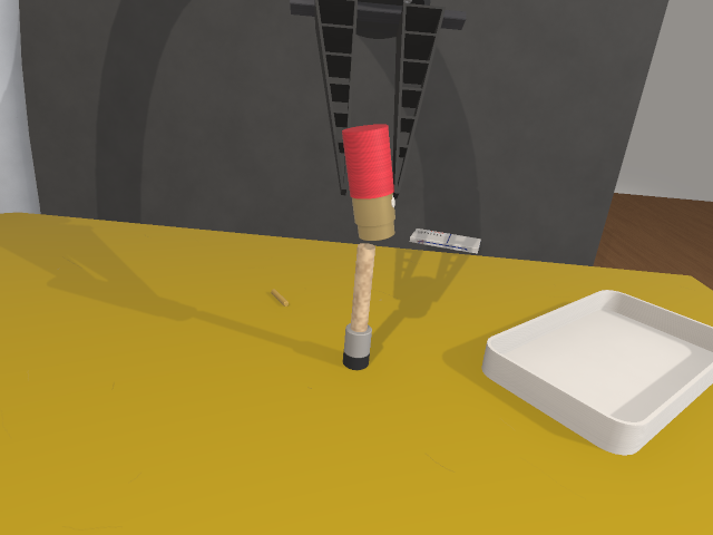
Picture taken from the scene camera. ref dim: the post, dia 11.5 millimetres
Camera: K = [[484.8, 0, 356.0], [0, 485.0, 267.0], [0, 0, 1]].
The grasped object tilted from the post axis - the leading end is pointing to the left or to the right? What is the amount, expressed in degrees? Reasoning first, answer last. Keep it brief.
Leading end at (376, 234)
50 mm back along its center line: (367, 153)
If it were straight, that would be at (385, 152)
The difference has a component of 17.3 px to the left
At about 1.73 px/mm, that's 17.3 / 1.73 = 10.0 mm
Its top leans asin(10.0 / 50) = 12° that way, so its leading end points to the right
So: 12° right
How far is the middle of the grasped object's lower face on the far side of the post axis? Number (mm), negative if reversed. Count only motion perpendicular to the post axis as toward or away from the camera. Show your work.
Leading end at (376, 234), post at (366, 246)
Gap along the axis ≈ 10.6 mm
Pushed straight on, it lands at (375, 250)
Its miss has a component of 3.6 px nearer to the camera
Scale that way ≈ 0.54 px/mm
Offset = 3.6 / 0.54 = 6.7 mm
So: -6.7
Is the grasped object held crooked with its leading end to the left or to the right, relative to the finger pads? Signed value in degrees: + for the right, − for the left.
12
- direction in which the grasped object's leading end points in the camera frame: [0.12, 0.92, 0.38]
